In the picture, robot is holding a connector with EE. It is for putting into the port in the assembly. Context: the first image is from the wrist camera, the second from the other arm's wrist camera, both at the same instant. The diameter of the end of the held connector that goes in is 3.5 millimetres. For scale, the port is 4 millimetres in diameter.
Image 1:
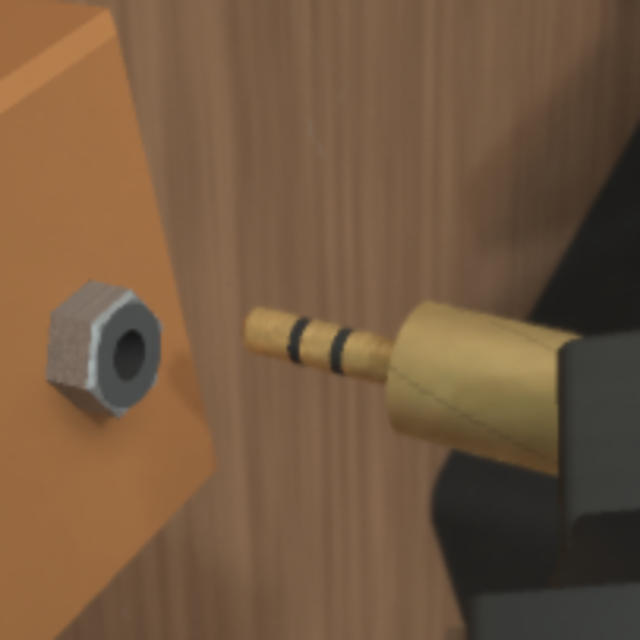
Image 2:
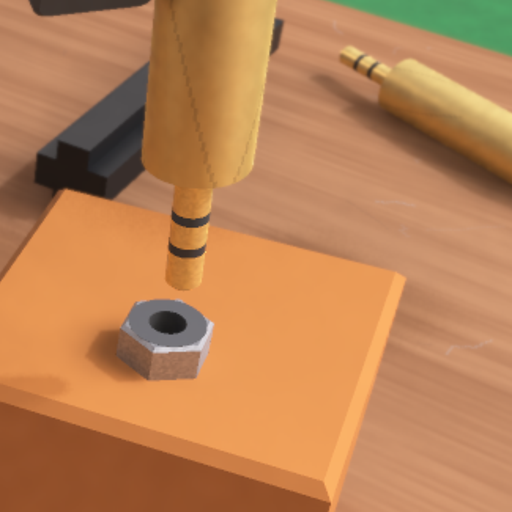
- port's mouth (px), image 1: [129, 355]
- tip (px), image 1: [250, 328]
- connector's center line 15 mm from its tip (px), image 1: [429, 372]
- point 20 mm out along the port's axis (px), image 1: [359, 407]
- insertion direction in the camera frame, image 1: [-0.92, -0.25, 0.31]
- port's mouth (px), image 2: [167, 322]
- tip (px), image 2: [182, 283]
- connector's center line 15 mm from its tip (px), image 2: [198, 149]
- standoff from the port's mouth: 8 mm
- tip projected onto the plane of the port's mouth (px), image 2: [170, 350]
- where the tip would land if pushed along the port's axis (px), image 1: [156, 308]
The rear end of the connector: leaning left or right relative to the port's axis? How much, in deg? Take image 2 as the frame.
3° left
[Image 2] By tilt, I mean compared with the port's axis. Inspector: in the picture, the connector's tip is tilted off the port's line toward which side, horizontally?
Right
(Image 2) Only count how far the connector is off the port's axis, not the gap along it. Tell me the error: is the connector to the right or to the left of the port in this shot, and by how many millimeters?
To the right, 1 millimeter
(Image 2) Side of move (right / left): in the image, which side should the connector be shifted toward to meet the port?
Left
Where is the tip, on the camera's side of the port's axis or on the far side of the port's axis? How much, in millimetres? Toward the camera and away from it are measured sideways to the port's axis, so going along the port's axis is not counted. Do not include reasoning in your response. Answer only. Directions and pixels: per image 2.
5 mm to the camera's side
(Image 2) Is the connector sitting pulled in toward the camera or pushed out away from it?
Pulled in toward the camera, 5 mm.
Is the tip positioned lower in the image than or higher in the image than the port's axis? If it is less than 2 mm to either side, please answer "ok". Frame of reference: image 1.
higher
